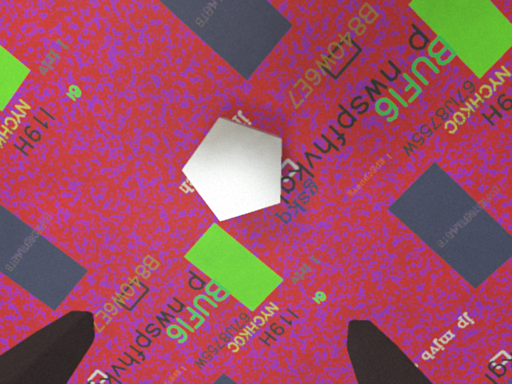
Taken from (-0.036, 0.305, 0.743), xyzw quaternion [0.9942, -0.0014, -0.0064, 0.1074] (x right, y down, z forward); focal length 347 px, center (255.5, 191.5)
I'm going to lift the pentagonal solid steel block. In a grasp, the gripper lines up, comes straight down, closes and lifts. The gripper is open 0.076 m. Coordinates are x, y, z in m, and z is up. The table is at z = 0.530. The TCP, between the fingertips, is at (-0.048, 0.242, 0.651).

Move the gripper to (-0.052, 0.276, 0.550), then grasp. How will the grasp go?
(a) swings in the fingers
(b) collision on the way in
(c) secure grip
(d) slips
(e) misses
c
